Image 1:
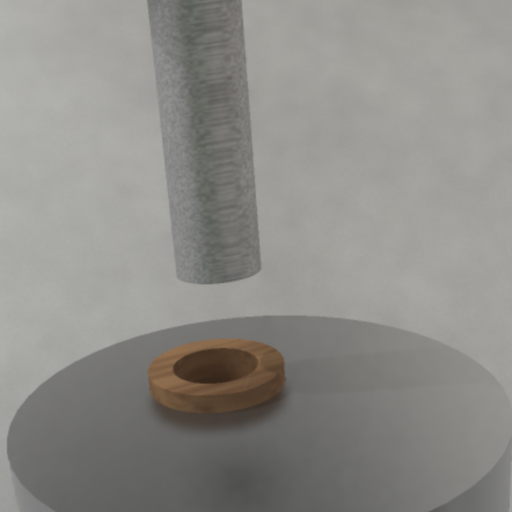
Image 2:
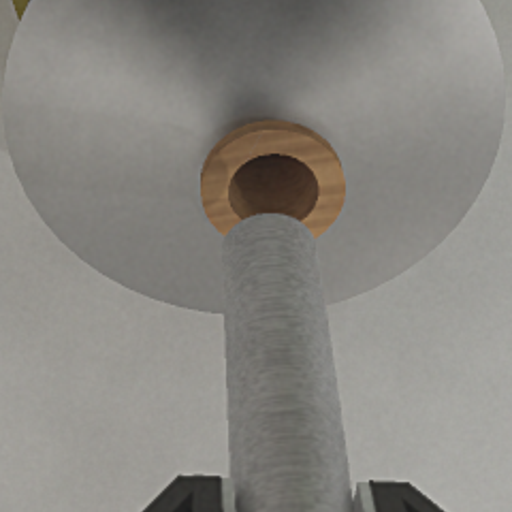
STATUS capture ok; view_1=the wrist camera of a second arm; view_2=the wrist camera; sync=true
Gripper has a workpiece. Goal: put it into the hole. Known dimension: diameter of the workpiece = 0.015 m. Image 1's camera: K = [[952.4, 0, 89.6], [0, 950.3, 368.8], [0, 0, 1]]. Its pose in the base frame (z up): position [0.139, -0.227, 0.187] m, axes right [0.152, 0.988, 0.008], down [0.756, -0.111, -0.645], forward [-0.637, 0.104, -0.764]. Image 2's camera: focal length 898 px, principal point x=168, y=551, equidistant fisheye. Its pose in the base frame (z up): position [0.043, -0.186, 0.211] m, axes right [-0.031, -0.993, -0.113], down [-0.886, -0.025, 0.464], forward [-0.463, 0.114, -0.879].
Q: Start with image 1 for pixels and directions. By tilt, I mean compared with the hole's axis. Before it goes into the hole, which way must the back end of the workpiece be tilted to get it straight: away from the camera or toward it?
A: The back end must be tilted 3° toward the camera.
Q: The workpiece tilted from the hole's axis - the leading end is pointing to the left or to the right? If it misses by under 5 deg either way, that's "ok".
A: ok
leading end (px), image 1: x=218, y=271
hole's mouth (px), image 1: x=215, y=365
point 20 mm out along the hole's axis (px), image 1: x=205, y=262
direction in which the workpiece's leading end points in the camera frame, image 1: [0.13, 0.93, 0.35]
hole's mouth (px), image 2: x=273, y=192
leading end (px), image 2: x=268, y=251
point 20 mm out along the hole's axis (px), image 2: x=283, y=259
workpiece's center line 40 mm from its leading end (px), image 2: x=287, y=446
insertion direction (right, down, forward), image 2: [0.01, -0.81, 0.58]
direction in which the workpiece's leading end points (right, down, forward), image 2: [0.02, -0.84, 0.54]
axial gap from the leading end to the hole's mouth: 18 mm
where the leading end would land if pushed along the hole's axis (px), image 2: x=261, y=192
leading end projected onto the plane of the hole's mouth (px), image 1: x=226, y=363
